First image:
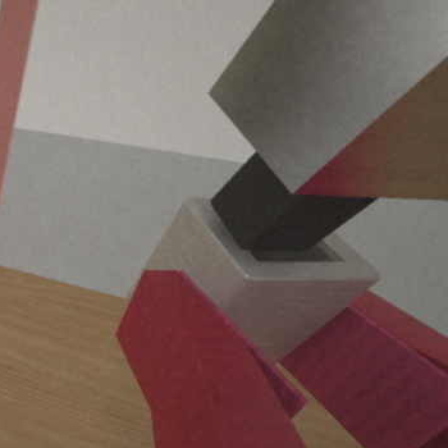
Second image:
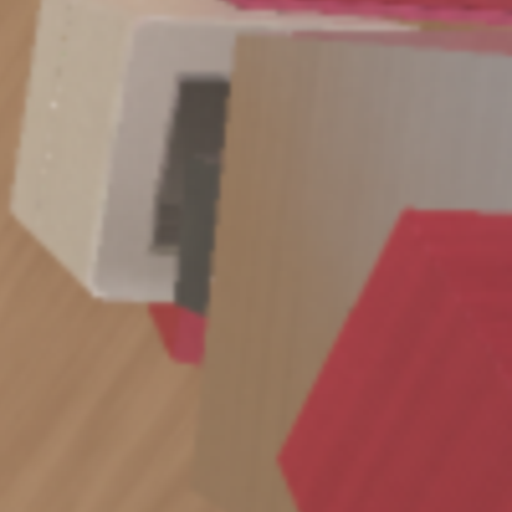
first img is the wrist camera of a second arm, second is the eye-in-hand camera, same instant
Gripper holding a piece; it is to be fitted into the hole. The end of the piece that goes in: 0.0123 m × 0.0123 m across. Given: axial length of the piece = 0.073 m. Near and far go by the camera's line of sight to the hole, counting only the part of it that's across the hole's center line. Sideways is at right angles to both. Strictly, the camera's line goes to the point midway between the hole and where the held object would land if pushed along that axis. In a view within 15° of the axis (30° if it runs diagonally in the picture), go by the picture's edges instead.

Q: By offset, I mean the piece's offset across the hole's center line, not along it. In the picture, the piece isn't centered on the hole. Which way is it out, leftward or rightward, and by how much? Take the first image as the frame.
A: Leftward, 3 mm
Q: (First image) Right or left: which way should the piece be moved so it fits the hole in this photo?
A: right
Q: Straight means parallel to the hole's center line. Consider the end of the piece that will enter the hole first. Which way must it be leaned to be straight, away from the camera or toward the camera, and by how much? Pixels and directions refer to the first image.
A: Toward the camera, 2°
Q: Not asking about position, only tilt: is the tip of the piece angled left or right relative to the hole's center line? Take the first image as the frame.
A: Left
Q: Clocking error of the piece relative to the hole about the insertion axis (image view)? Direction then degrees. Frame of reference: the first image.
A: CCW 3 deg
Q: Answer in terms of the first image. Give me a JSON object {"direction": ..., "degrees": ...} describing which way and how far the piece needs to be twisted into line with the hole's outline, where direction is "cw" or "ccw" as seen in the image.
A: {"direction": "cw", "degrees": 3}
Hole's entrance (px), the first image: [274, 233]
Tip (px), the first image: [254, 227]
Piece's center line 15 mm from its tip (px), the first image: [332, 157]
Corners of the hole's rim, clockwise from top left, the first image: [218, 210], [288, 211], [338, 258], [259, 258]
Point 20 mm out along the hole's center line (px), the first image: [367, 127]
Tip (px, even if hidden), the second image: [249, 228]
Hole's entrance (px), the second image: [256, 169]
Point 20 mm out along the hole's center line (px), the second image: [360, 225]
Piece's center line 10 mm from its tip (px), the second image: [316, 248]
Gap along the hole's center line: 1 mm
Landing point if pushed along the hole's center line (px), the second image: [243, 224]
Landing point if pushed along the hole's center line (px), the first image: [249, 232]
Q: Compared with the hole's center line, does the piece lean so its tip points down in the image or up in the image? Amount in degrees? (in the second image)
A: 8° down
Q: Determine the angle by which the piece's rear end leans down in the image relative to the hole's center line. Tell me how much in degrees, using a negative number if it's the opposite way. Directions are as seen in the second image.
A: -8
